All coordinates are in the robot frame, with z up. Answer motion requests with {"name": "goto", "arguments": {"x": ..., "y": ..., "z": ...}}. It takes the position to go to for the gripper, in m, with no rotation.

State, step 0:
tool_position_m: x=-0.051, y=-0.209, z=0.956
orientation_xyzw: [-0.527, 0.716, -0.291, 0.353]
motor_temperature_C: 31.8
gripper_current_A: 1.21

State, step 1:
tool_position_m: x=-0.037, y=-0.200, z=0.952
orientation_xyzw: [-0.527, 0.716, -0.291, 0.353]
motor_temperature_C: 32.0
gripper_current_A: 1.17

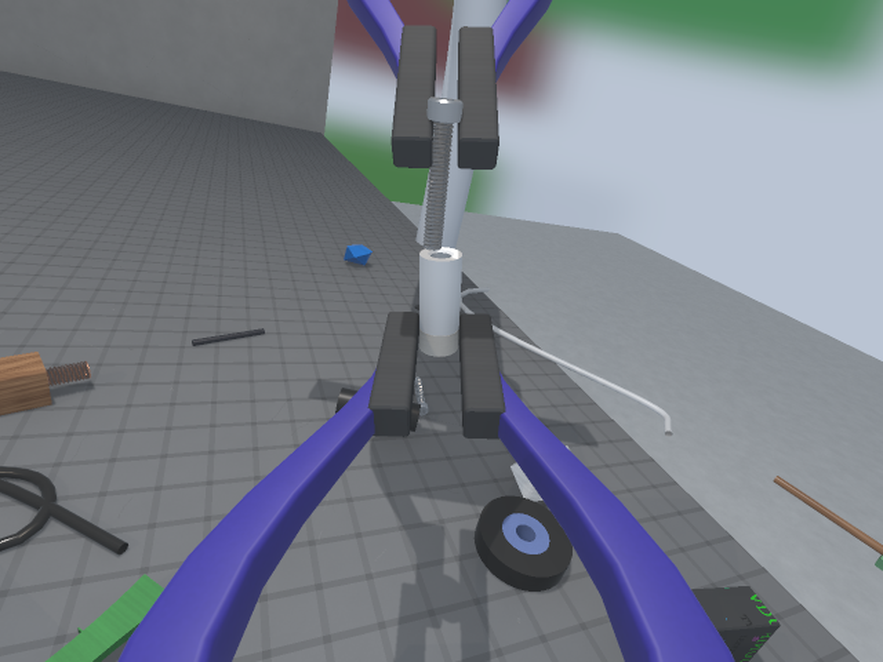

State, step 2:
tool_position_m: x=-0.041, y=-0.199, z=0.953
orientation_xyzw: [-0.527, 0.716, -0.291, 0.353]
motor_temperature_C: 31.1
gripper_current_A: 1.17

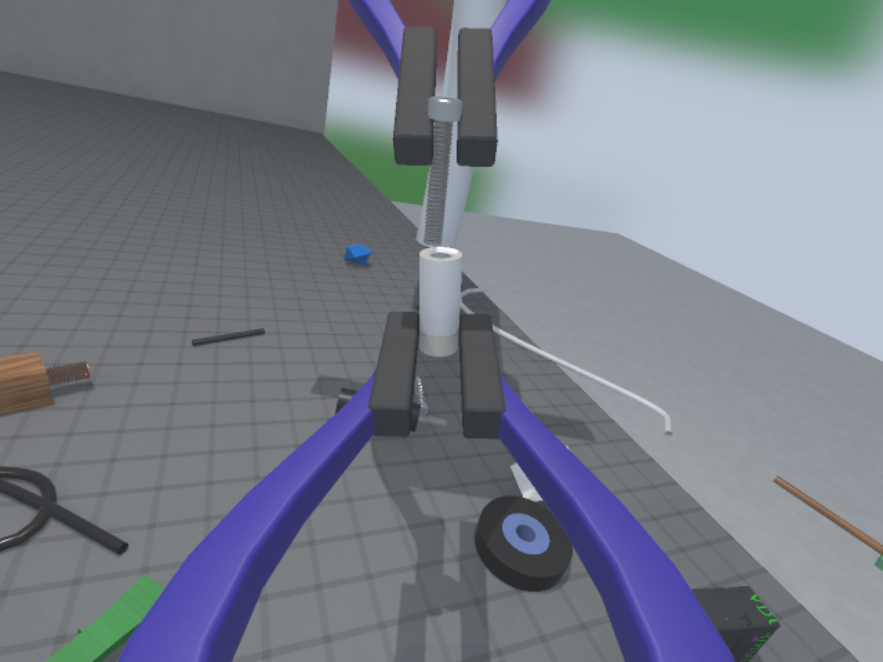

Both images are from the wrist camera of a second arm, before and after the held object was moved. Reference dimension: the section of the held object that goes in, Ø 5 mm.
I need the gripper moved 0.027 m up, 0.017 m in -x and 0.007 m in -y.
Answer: {"name": "goto", "arguments": {"x": -0.058, "y": -0.206, "z": 0.980}}
